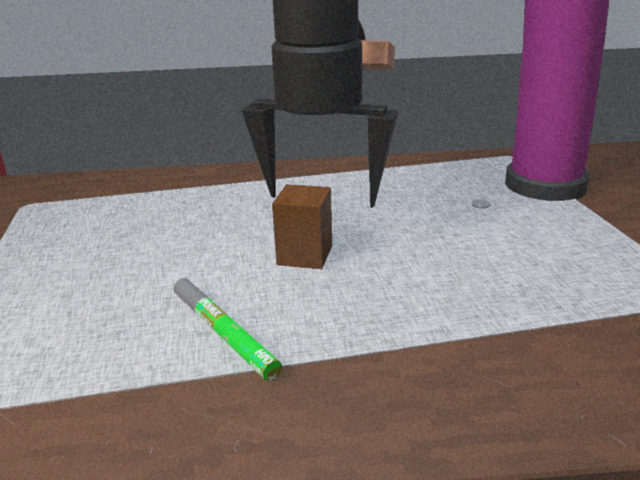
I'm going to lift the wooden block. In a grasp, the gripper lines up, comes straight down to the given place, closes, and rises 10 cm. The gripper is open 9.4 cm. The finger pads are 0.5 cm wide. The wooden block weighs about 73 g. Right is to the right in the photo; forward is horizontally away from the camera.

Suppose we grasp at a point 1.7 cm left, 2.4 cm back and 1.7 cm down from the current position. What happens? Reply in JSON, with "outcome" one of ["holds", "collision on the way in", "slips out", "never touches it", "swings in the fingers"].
{"outcome": "holds"}
